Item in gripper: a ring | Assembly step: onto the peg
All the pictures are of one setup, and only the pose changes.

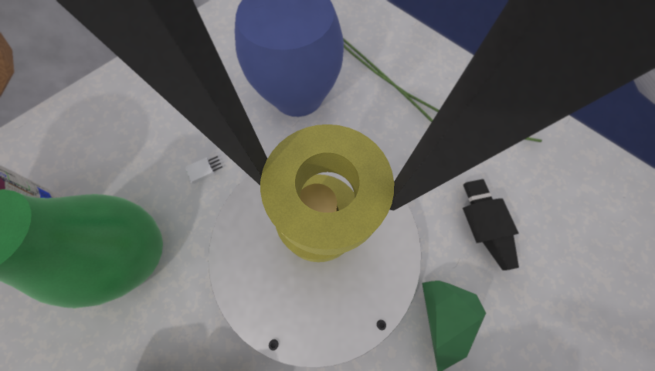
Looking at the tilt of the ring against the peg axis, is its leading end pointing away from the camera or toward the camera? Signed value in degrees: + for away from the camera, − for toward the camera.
0
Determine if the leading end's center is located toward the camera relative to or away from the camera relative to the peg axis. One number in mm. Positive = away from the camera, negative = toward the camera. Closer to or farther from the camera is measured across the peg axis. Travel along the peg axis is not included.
-2.0
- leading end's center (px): (327, 197)
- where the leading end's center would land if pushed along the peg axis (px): (327, 205)
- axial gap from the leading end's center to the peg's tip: 14.0 mm

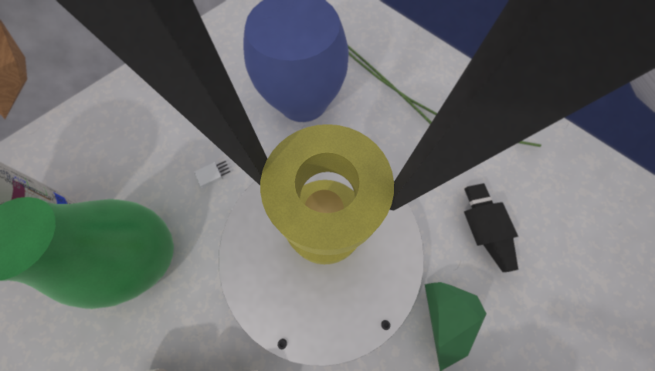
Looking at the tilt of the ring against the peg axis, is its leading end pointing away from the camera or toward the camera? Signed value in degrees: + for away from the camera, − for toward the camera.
0
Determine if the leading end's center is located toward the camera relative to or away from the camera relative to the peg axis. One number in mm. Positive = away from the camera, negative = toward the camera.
-0.4
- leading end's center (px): (327, 197)
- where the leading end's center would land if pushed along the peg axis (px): (327, 208)
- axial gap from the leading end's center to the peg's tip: 21.1 mm

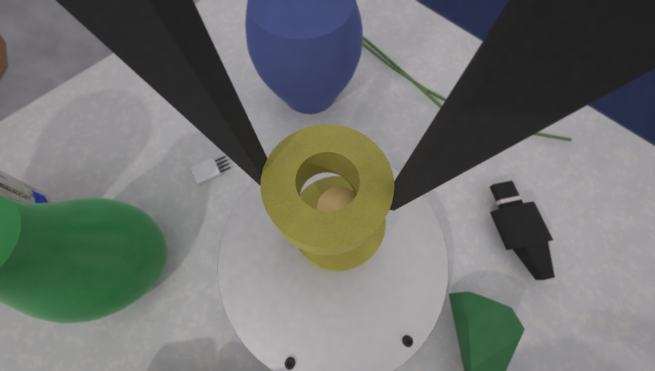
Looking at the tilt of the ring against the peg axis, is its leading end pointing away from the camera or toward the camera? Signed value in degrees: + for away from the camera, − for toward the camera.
-2
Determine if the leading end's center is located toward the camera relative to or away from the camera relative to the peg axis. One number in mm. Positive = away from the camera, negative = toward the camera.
4.6
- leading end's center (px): (327, 197)
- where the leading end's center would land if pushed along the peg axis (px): (327, 198)
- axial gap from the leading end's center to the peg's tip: 1.5 mm
